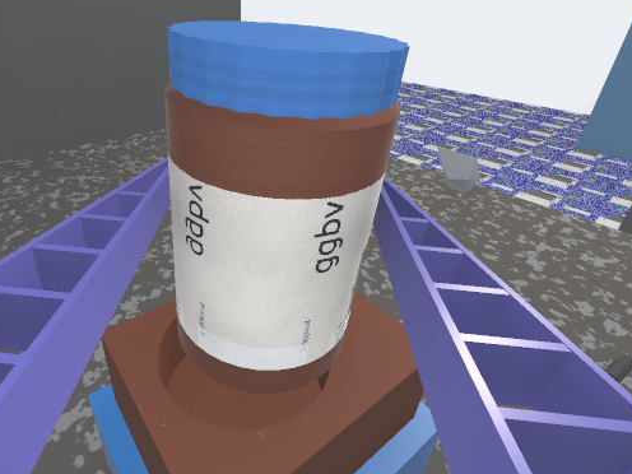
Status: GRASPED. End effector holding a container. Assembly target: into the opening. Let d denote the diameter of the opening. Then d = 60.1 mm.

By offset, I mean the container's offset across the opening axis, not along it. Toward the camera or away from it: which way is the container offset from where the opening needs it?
Away

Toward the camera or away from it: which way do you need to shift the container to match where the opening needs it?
Toward

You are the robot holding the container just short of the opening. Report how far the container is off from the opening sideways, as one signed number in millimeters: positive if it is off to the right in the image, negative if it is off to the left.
+5.2 mm

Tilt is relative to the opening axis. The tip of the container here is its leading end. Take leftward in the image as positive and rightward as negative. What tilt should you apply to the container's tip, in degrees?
-2°
